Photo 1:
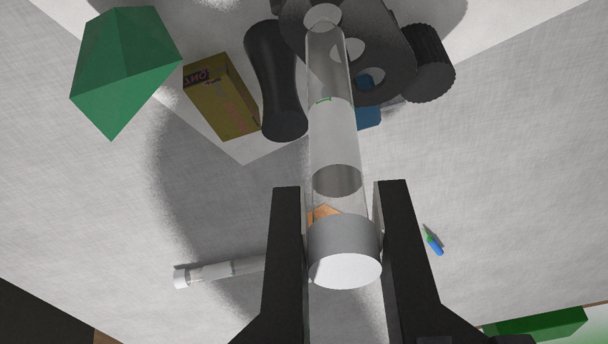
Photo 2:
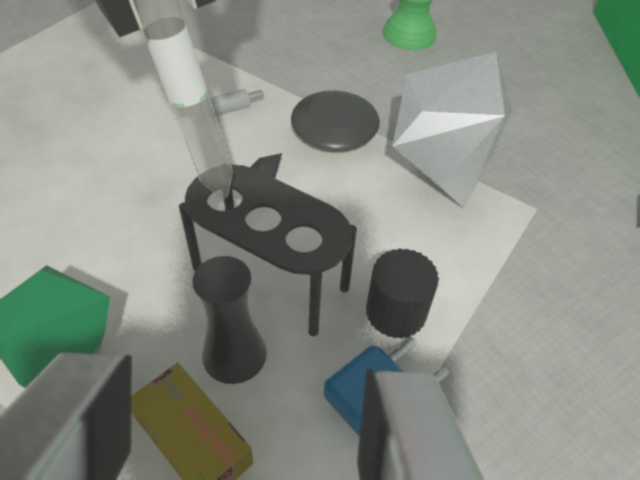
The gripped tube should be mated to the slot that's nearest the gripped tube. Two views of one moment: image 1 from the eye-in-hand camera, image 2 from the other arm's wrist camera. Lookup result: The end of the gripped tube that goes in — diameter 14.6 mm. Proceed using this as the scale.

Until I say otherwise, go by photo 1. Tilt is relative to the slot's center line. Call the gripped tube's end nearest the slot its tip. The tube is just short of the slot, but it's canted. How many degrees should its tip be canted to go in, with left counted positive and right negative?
+6°
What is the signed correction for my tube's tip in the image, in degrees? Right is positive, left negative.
-6°
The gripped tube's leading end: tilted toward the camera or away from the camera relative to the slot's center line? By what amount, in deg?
away, 7°
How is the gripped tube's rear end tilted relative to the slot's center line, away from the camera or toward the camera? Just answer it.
toward
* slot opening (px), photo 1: [323, 20]
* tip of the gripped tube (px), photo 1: [323, 20]
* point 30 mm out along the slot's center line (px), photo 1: [337, 73]
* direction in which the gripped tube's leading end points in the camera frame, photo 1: [-0.02, -0.76, 0.65]
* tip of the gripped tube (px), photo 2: [223, 196]
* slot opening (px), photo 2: [224, 197]
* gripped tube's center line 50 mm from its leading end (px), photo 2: [191, 103]
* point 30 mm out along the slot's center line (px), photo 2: [217, 146]
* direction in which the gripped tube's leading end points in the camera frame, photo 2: [0.12, 0.65, 0.75]
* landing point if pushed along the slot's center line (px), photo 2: [223, 196]
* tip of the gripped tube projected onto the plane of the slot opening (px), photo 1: [322, 19]
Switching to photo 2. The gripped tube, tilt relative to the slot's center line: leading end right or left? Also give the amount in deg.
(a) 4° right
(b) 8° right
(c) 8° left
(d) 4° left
b
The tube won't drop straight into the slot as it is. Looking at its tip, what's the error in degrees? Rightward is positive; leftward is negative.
+8°
